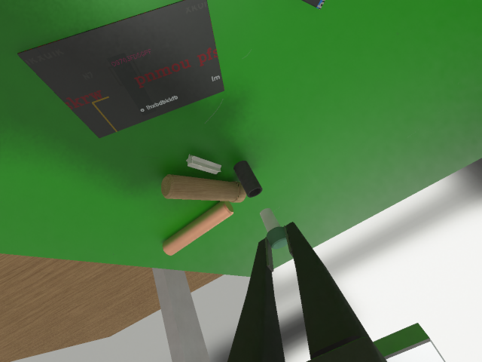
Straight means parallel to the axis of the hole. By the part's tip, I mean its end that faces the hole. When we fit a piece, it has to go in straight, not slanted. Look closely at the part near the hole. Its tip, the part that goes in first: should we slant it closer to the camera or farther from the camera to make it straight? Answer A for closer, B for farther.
A
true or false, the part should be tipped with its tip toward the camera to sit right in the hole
true
